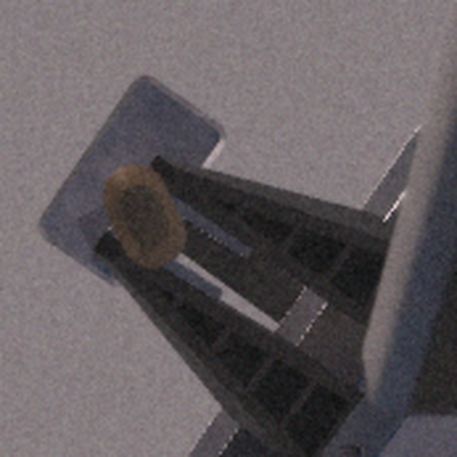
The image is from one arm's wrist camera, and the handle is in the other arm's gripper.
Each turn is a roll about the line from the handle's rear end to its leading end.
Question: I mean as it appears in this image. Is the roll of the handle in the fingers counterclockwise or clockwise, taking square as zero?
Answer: Clockwise
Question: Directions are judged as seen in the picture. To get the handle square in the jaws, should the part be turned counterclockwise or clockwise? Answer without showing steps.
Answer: Counterclockwise
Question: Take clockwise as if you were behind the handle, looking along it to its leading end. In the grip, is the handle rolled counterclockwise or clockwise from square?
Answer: Counterclockwise
